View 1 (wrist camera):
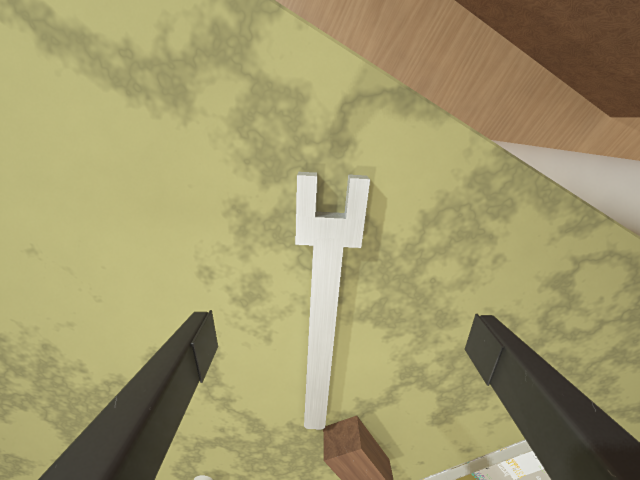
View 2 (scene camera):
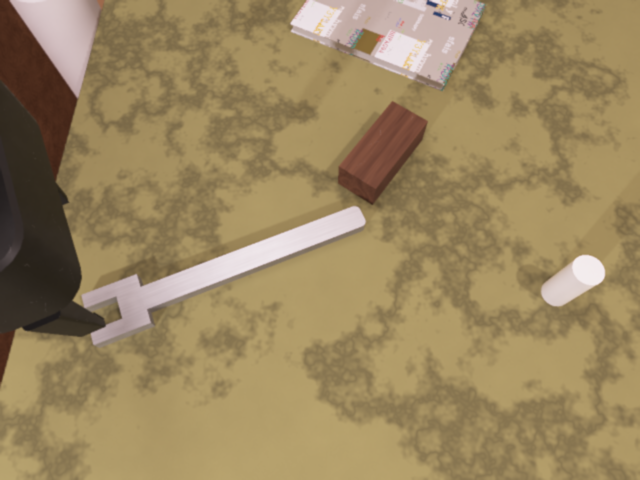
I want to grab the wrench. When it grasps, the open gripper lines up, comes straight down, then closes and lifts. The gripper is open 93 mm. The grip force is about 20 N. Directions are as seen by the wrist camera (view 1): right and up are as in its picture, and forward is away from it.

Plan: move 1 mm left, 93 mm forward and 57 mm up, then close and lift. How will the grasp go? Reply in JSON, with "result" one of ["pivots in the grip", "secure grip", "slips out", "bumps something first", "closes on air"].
{"result": "pivots in the grip"}

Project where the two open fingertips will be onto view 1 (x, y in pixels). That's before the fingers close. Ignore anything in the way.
(264, 204) and (396, 206)

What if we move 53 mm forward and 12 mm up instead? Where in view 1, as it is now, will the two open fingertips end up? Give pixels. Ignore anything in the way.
(251, 275) and (418, 278)

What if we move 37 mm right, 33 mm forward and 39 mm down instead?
(316, 386) and (508, 388)

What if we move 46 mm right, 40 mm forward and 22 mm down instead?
(335, 346) and (517, 348)

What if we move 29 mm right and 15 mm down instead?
(295, 369) and (548, 372)
